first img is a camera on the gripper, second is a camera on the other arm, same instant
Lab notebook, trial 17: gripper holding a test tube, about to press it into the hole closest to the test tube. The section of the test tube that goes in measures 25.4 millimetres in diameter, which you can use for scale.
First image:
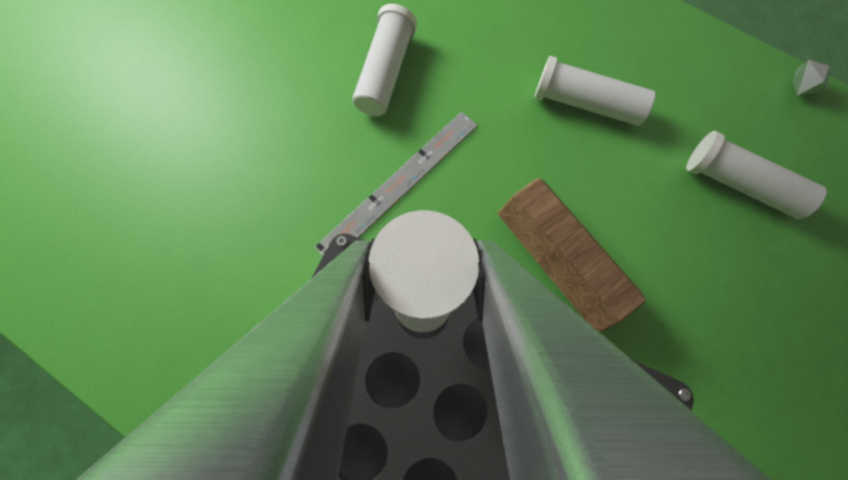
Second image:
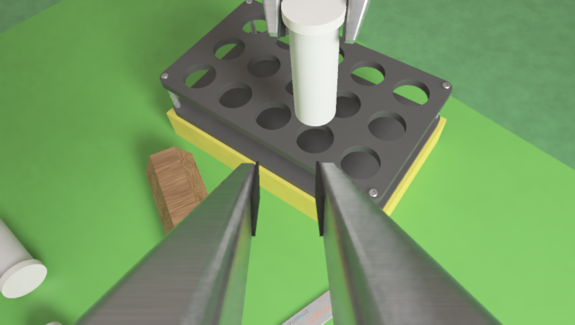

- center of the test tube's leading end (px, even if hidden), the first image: (422, 303)
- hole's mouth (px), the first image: (423, 312)
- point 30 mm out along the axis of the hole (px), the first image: (423, 303)
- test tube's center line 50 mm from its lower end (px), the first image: (423, 282)
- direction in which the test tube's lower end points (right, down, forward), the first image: [-0.01, 0.28, 0.96]
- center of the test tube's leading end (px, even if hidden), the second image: (315, 110)
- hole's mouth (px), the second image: (314, 137)
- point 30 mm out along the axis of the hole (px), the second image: (314, 109)
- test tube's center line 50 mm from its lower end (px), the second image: (314, 50)
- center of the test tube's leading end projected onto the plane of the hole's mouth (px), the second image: (315, 137)
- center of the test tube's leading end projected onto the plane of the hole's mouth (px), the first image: (422, 311)
